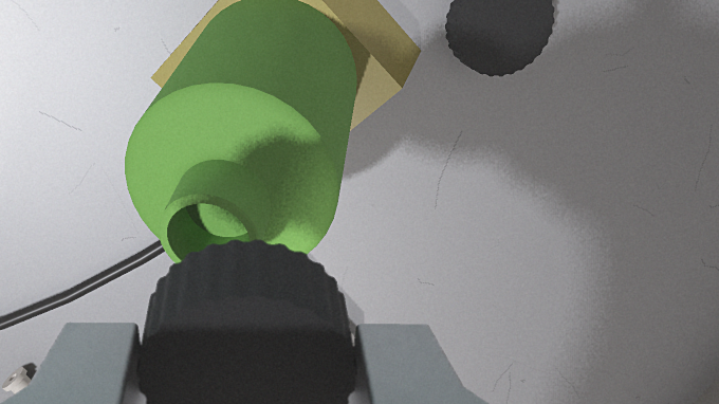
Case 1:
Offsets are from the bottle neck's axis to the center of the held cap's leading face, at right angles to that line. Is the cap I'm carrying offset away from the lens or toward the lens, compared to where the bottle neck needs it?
It's offset toward the lens.
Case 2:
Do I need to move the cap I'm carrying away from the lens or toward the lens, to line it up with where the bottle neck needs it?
I need to move it away from the lens.
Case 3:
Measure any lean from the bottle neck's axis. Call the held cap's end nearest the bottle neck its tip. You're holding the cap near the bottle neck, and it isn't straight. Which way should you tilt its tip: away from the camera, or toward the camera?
toward
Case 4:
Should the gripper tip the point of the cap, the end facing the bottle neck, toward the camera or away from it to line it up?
Toward the camera
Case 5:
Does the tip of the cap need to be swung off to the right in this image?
Yes.
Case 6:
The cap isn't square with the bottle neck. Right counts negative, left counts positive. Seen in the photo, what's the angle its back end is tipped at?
-9.8°
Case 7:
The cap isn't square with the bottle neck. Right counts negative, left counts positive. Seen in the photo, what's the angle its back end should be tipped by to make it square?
9.8°
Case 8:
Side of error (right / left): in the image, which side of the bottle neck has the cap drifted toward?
Right
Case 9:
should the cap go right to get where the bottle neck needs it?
no
